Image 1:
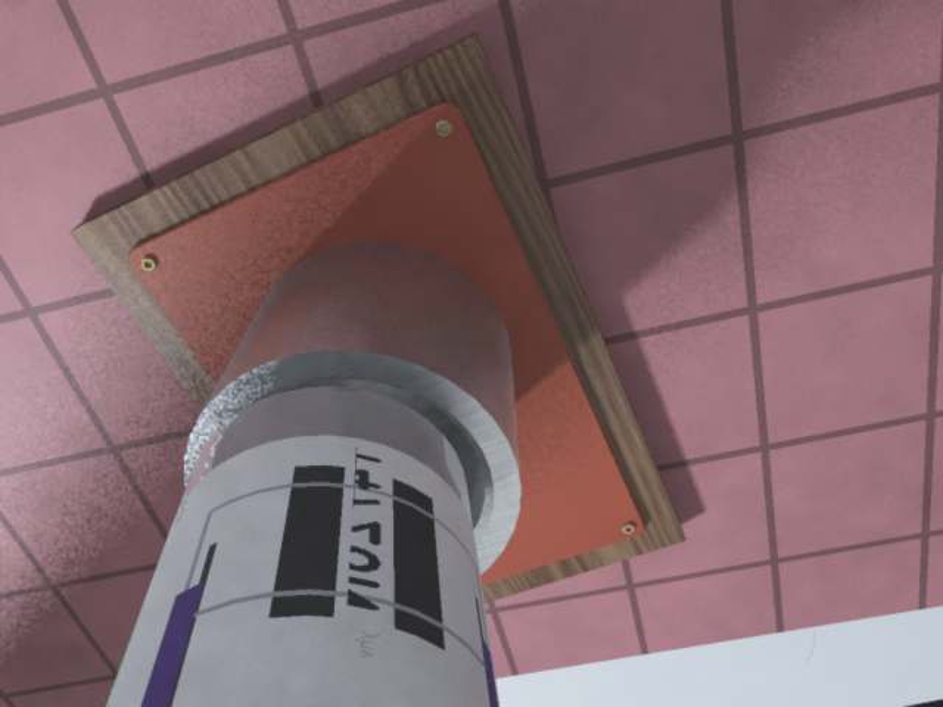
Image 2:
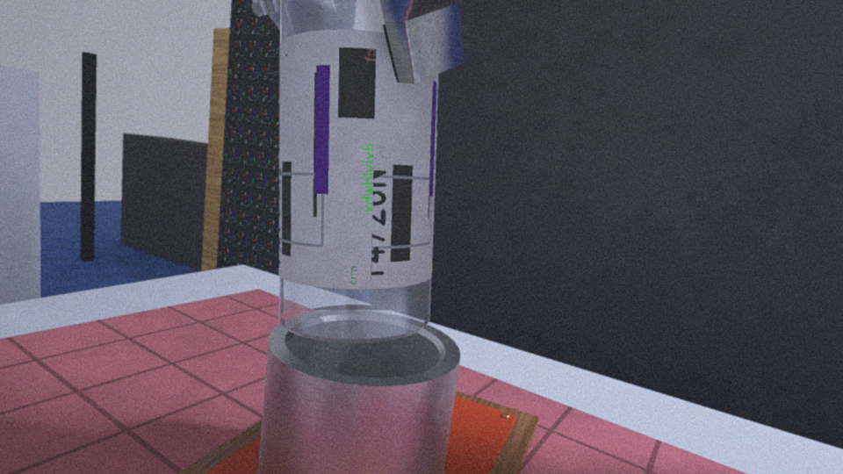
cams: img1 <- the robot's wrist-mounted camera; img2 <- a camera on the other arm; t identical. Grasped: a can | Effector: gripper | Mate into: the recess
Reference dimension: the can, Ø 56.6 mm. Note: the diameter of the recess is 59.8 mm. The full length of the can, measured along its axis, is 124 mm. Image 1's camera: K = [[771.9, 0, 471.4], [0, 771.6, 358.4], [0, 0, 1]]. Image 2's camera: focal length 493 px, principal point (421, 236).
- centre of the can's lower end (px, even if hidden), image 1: (332, 498)
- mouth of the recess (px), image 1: (353, 495)
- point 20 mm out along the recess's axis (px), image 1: (339, 559)
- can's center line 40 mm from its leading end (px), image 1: (317, 652)
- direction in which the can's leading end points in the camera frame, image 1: [-0.10, -0.47, 0.87]
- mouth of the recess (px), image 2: (366, 341)
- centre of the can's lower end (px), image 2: (355, 321)
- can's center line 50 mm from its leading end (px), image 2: (358, 190)
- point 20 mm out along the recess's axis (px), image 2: (371, 293)
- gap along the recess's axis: 10 mm
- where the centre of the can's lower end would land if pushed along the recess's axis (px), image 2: (353, 346)
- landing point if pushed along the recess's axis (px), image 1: (339, 467)
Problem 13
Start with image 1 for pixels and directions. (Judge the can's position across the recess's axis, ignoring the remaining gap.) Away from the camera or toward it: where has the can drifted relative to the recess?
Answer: Toward it
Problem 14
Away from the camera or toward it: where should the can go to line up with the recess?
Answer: Away from it
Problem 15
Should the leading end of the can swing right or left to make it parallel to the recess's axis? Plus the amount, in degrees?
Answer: right, 5 degrees
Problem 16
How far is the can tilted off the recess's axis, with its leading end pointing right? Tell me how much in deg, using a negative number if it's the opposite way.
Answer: -5
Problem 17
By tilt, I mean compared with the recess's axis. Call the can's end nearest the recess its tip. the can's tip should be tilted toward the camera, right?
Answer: yes
